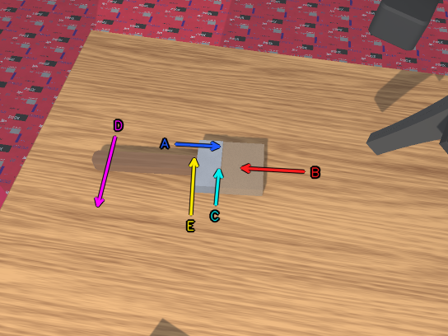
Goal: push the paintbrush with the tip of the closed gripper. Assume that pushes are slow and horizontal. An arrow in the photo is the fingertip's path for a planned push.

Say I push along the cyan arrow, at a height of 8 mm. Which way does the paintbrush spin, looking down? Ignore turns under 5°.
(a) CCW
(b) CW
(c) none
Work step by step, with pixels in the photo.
The push goes from [215, 204] to [219, 170].
In the photo, it goes mostly up.
The center of mass is at [199, 165].
The push's line passes right of the center of mass.
Pushing up, right of the center of mass, turns it counterclockwise.
Answer: a
